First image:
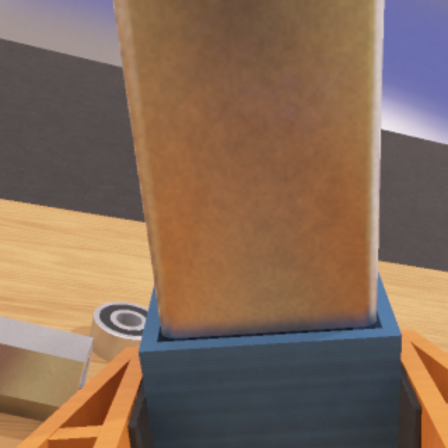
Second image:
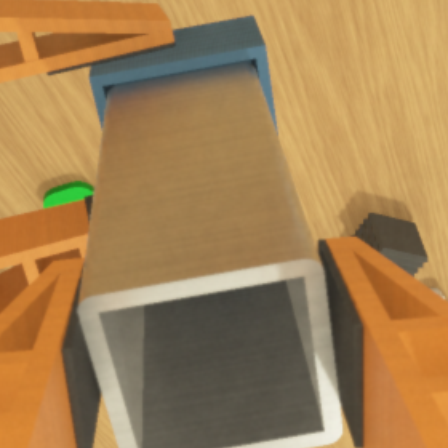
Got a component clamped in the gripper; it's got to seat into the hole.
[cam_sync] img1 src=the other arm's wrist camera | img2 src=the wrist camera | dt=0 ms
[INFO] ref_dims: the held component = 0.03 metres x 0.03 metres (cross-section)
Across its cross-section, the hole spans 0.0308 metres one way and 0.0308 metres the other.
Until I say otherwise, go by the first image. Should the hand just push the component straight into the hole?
Yes. It's lined up and straight, so slide it straight in.
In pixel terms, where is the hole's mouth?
(266, 284)
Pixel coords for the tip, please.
(266, 283)
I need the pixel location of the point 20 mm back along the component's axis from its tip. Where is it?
(258, 156)
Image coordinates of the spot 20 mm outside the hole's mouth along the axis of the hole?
(258, 157)
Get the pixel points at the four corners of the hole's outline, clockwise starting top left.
(174, 250), (353, 239), (382, 328), (156, 342)
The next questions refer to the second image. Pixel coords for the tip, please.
(193, 143)
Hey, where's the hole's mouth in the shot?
(193, 143)
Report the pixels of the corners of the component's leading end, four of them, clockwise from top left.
(104, 88), (254, 60), (274, 195), (136, 219)
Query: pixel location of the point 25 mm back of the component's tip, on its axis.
(198, 198)
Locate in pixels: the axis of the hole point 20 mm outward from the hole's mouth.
(197, 185)
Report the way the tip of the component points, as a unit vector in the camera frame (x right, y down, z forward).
[-0.07, -0.50, 0.86]
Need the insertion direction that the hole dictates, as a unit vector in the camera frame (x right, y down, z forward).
[-0.07, -0.50, 0.86]
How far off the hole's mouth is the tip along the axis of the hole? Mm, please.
0.2 mm
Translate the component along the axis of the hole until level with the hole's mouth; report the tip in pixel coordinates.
(193, 143)
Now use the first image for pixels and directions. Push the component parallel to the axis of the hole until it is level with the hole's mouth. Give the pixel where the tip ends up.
(266, 284)
